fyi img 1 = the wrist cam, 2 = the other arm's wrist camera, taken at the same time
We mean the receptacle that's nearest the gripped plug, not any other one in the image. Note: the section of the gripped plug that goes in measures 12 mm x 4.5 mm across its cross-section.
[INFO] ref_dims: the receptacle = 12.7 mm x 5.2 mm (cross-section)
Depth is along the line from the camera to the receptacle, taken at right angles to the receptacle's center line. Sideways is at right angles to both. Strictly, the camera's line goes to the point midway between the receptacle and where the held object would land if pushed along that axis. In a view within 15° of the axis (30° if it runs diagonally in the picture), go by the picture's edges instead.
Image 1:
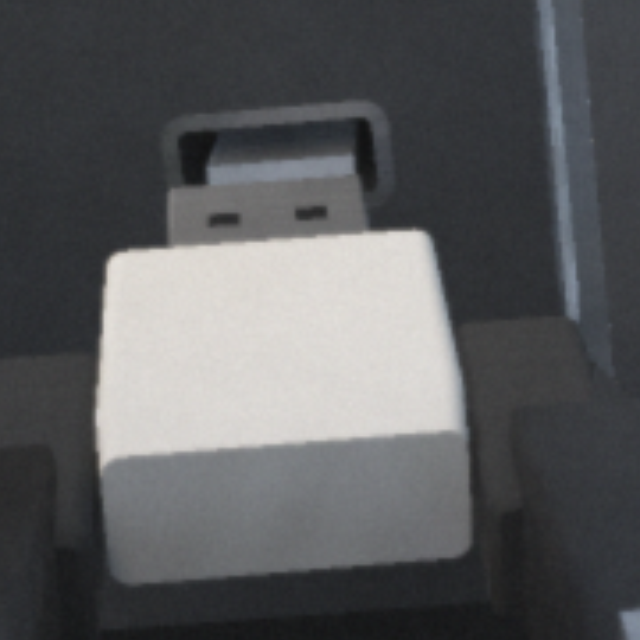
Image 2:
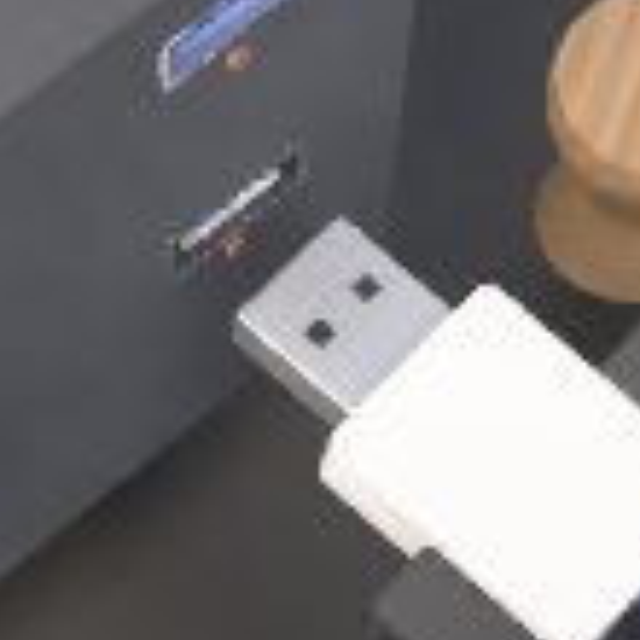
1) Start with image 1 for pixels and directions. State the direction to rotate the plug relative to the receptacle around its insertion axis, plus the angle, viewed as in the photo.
counterclockwise, 3°

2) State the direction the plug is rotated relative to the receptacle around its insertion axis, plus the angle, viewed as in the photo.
clockwise, 3°

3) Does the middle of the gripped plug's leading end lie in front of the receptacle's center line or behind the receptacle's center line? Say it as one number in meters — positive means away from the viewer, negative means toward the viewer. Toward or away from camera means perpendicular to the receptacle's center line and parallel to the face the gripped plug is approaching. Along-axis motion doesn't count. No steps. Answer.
0.0013

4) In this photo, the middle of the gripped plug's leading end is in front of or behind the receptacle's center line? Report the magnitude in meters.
behind, 0.0013 m

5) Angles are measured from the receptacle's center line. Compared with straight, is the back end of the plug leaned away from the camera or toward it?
Away from the camera

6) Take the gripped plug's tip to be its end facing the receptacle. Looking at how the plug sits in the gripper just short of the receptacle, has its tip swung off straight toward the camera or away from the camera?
Its tip has swung 2° toward the camera.

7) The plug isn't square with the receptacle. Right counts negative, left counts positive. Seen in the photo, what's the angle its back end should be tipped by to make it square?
8°

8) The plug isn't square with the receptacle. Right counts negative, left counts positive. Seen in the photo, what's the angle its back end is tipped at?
-8°

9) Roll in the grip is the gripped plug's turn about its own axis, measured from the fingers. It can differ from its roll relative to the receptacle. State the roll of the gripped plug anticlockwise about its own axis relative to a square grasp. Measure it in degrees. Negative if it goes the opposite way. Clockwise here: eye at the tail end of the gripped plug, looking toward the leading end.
0
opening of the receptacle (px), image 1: (278, 161)
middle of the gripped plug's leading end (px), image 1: (267, 212)
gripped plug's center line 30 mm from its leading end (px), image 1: (284, 446)
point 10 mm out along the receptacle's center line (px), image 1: (263, 215)
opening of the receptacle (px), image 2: (236, 213)
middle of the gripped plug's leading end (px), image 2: (284, 275)
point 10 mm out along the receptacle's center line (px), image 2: (322, 302)
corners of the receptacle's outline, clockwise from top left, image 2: (172, 246), (298, 148), (297, 181), (173, 277)
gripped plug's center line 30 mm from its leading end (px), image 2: (582, 531)
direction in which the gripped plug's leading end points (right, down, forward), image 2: [-0.73, -0.66, 0.18]
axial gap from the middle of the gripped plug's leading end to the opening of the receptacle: 0.0059 m
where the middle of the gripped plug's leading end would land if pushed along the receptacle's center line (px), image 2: (233, 223)
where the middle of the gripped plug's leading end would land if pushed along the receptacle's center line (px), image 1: (276, 181)

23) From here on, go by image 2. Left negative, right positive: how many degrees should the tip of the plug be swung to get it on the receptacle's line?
5°

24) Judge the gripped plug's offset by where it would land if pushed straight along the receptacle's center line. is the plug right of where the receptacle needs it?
no

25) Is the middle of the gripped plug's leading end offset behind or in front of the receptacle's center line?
behind

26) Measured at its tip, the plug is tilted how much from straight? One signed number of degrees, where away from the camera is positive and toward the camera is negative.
-6°

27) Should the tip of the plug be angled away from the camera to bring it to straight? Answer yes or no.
yes
